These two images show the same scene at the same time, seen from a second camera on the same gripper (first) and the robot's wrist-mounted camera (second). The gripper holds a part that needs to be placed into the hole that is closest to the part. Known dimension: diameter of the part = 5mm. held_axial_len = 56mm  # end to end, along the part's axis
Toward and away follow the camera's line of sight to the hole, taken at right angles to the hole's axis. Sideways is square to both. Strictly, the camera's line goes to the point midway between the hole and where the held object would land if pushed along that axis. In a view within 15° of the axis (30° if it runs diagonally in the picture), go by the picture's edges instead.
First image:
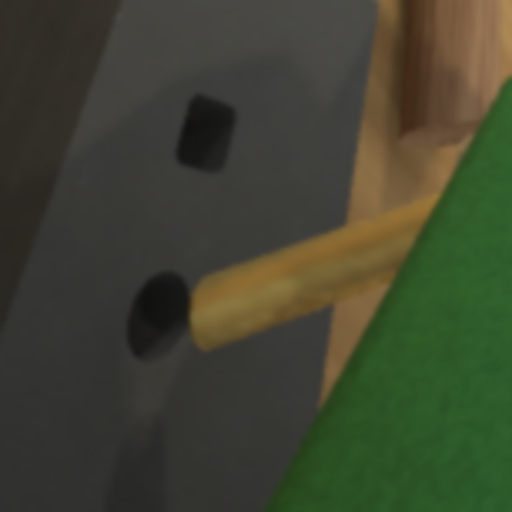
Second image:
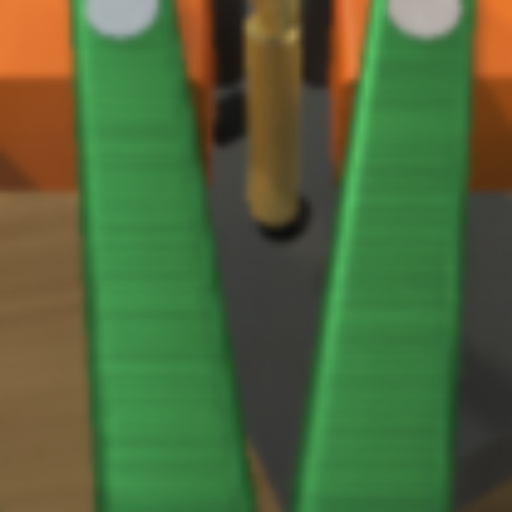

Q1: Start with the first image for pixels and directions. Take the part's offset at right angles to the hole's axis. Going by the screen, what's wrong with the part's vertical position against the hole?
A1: It's low
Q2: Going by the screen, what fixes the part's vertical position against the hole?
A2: Bring it higher
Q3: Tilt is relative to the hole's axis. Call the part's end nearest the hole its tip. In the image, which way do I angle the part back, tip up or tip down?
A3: Tip up
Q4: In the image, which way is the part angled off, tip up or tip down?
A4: Tip down
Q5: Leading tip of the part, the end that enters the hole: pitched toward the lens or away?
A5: Toward the lens
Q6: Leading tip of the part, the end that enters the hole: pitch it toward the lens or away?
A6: Away
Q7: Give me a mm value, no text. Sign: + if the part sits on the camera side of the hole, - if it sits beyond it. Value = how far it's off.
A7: 1.1
